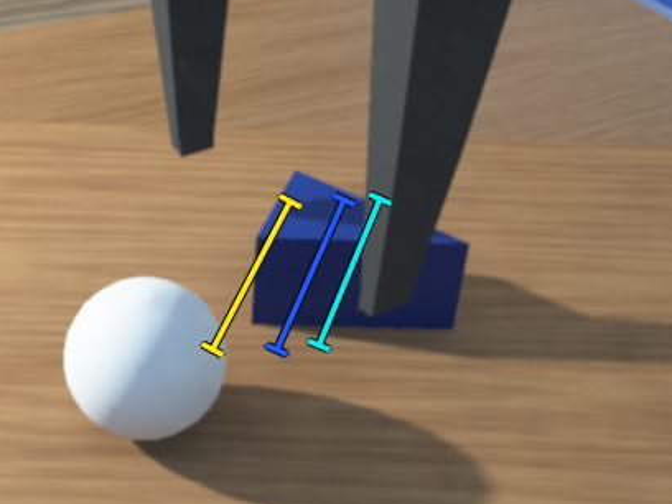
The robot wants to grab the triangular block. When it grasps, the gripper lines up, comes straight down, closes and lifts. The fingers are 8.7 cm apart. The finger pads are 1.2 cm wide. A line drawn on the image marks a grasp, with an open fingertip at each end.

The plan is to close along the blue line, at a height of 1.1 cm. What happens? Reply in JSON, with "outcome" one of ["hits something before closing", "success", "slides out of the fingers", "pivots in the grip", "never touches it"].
{"outcome": "success"}
